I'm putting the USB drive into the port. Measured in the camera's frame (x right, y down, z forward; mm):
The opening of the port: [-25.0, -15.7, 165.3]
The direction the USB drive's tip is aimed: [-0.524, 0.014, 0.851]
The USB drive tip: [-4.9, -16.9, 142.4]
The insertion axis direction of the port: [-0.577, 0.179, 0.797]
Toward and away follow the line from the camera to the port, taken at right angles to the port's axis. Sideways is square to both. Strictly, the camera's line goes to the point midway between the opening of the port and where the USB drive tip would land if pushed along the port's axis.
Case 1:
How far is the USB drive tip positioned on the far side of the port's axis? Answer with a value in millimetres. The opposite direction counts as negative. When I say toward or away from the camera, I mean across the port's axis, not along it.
+0.6

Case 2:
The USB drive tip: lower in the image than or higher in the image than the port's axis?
lower

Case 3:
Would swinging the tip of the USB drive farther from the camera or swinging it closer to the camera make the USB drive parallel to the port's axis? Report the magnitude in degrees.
closer, 8°

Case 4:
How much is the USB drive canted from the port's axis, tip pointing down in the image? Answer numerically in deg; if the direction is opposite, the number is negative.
-6
